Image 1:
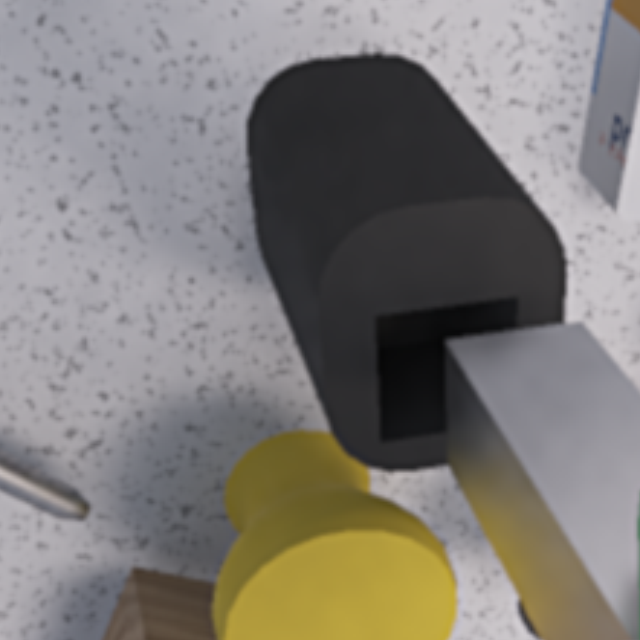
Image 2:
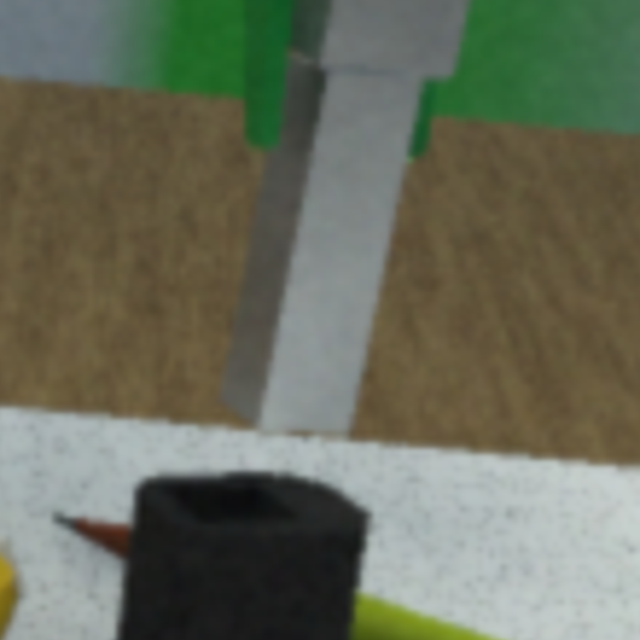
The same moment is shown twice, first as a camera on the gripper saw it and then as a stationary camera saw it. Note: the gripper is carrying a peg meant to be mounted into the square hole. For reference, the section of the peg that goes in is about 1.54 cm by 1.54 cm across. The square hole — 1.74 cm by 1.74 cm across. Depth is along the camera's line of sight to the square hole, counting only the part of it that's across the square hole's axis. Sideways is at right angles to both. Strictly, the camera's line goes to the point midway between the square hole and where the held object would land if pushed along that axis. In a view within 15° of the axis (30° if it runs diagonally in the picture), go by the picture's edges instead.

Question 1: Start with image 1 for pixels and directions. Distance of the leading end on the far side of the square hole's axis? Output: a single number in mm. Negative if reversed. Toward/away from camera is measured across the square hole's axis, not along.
-3.1

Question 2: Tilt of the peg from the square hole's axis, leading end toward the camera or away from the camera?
Away
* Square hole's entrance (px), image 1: (447, 371)
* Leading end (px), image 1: (513, 395)
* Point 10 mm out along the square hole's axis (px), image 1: (471, 415)
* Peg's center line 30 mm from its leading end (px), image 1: (614, 547)
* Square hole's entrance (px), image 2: (231, 503)
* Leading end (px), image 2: (283, 416)
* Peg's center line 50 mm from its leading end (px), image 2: (349, 88)
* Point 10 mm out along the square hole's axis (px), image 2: (240, 441)
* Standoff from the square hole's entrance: 15.0 mm
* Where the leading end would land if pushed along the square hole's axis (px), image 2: (269, 509)
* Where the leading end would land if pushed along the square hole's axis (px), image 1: (473, 330)

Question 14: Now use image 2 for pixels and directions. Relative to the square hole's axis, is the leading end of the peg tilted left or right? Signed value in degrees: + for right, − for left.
-3

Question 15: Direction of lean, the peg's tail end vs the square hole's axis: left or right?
Right
